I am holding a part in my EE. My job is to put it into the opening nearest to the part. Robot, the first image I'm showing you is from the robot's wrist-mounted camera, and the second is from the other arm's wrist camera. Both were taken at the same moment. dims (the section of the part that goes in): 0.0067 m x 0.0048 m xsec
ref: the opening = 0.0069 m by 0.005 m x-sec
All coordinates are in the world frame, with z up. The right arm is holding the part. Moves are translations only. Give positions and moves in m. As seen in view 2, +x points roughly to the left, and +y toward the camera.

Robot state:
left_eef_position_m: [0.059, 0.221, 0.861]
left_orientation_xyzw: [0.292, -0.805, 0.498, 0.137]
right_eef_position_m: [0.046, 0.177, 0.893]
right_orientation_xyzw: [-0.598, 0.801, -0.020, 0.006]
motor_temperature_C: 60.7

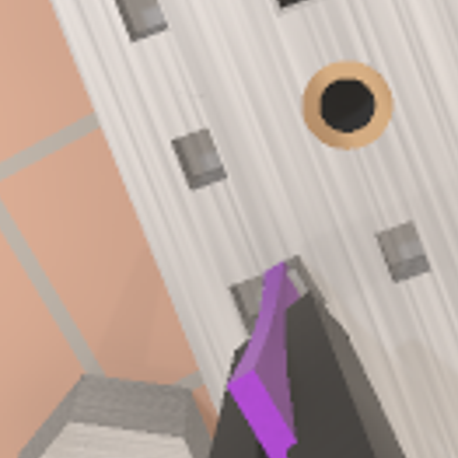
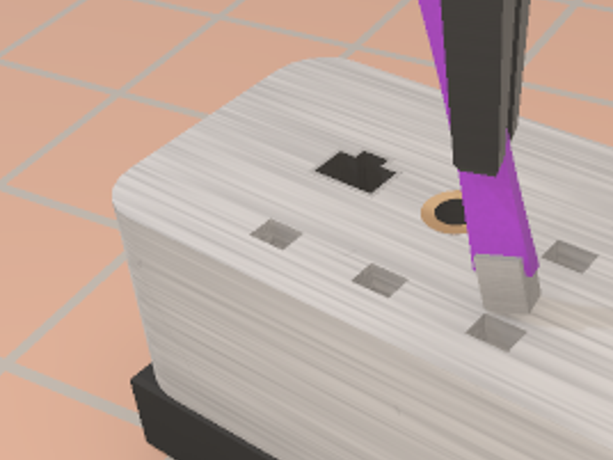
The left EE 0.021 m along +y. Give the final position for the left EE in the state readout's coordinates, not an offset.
[0.059, 0.242, 0.861]
